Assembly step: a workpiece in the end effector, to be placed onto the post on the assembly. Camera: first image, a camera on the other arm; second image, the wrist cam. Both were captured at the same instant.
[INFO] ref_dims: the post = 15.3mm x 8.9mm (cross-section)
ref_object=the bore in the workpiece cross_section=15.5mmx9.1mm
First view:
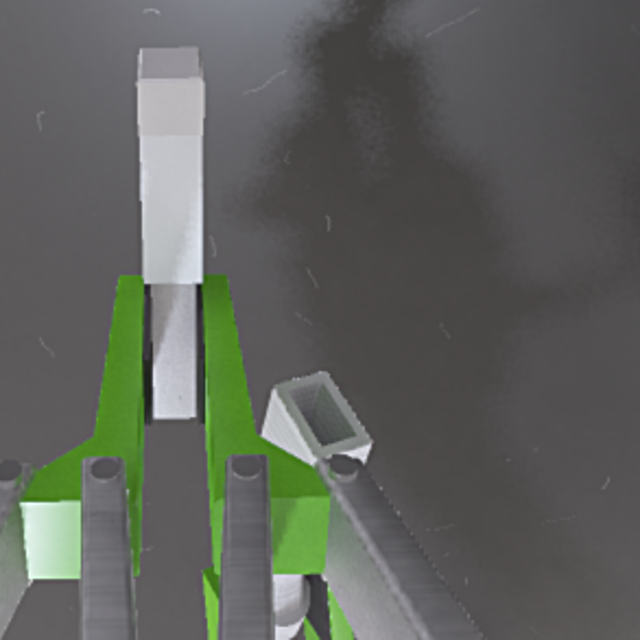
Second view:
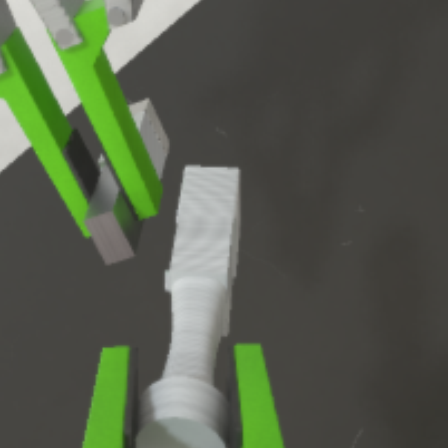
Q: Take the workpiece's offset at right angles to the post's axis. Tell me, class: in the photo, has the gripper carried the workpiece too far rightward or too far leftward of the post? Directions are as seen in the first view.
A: It has carried it too far rightward.

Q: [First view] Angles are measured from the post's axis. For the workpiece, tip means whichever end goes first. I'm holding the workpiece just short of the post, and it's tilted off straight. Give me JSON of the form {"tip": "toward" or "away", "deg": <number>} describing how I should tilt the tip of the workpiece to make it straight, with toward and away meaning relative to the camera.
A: {"tip": "away", "deg": 10.5}

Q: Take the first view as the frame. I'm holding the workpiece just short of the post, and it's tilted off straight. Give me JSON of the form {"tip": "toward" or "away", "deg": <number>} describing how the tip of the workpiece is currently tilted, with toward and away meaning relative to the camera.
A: {"tip": "toward", "deg": 10.5}

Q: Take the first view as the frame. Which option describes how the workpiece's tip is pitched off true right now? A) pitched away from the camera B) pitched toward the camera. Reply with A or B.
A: B

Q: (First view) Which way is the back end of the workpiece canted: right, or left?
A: It's canted left.
